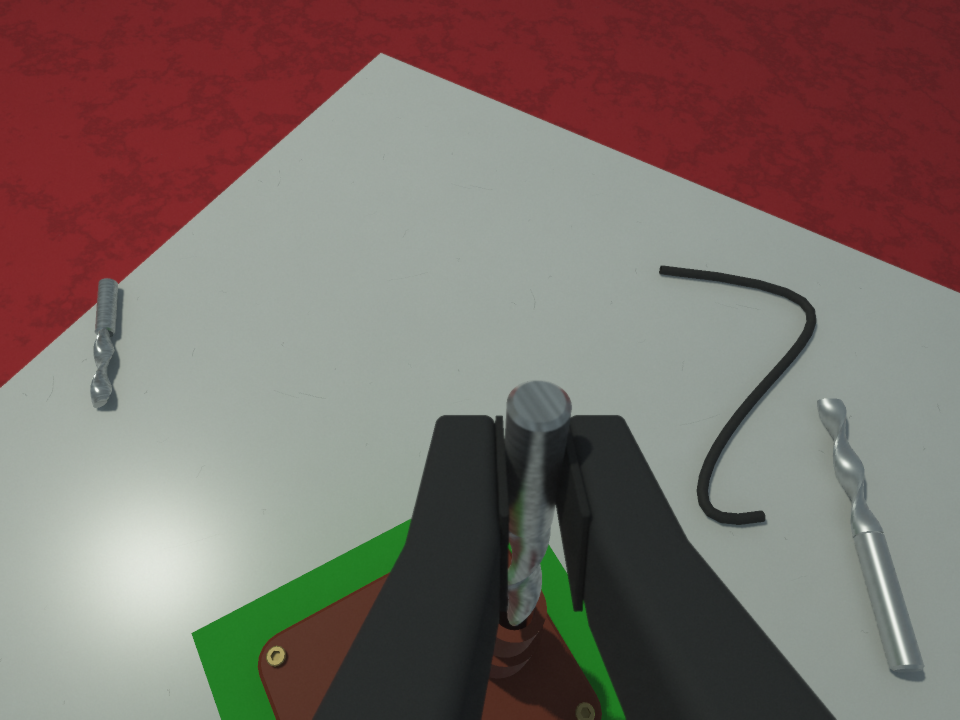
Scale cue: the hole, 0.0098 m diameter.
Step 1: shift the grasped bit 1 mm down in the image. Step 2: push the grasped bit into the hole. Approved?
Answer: Not yet. That move goes the wrong way. Swing the grasped bit's top 4 degrees right and 8 degrees down in the image, pivoting on its leading end. Shift the grasped bit 1 mm up in the image. Then guide it straight in.
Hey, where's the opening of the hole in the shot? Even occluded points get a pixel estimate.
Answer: (513, 606)
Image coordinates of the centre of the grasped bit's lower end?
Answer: (517, 605)
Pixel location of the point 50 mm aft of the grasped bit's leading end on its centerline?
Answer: (530, 481)
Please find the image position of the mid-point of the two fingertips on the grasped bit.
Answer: (529, 458)
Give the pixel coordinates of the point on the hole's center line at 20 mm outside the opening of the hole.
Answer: (525, 582)
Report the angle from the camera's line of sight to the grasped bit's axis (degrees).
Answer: 21 degrees
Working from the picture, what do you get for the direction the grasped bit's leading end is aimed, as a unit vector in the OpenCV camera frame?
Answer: [0.00, 0.66, 0.75]
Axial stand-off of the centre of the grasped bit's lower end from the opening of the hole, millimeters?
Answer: Can't tell exactly from nearly end-on: probably 0 to 16 mm. A side view would settle it.
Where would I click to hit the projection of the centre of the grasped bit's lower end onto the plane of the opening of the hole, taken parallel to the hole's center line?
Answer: (513, 612)
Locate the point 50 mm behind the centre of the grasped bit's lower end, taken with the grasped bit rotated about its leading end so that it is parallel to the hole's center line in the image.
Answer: (558, 526)
